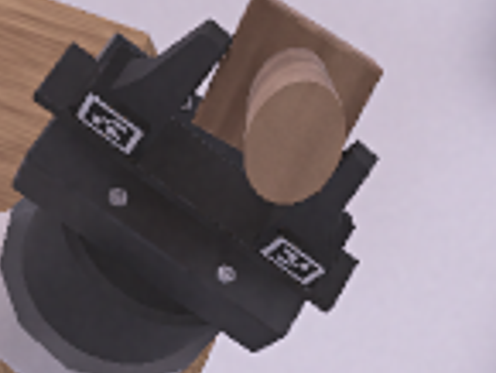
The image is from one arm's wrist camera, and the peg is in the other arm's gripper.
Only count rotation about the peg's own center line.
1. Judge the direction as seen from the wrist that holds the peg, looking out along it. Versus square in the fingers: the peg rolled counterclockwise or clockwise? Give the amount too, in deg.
Clockwise, 8.9 degrees

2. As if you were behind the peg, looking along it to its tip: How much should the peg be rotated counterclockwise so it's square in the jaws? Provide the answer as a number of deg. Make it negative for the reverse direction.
+8.9

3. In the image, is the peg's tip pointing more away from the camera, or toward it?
Toward

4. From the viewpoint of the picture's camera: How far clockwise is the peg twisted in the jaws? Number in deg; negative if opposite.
-8.9

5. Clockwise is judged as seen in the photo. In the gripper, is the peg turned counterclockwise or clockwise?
Counterclockwise
